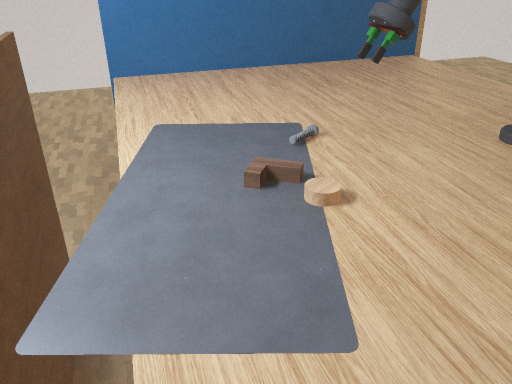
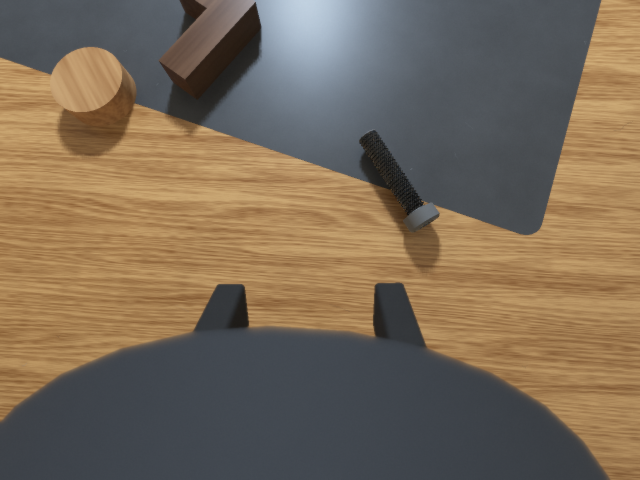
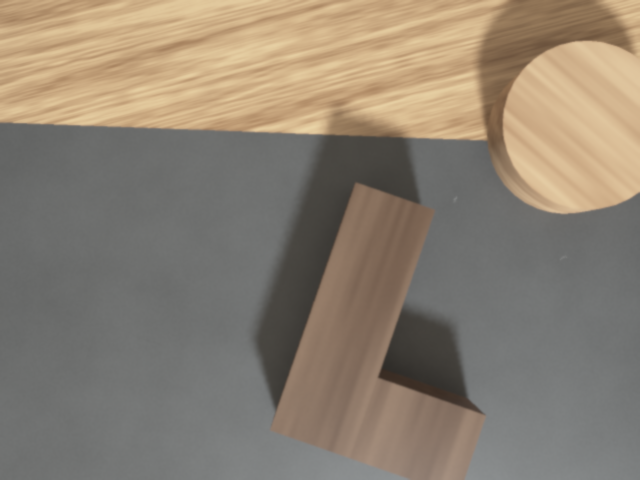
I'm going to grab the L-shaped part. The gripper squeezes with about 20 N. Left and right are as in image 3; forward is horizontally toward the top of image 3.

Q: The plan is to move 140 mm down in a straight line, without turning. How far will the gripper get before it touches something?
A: All the way
